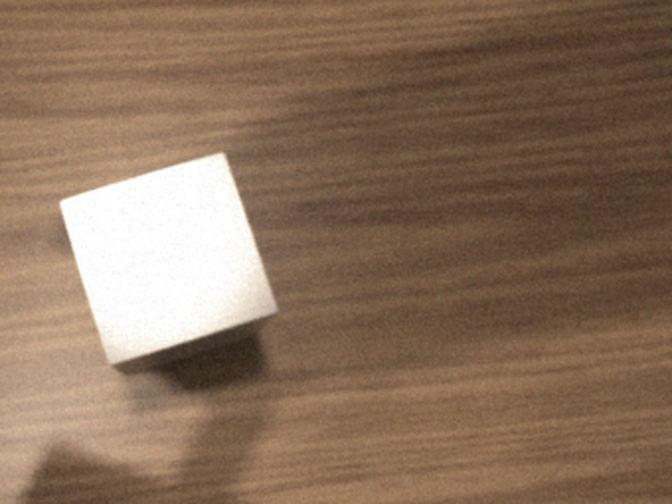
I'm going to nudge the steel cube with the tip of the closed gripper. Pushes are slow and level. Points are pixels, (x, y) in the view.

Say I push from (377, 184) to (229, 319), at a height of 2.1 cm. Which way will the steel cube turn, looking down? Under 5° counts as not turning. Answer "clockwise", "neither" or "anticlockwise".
clockwise
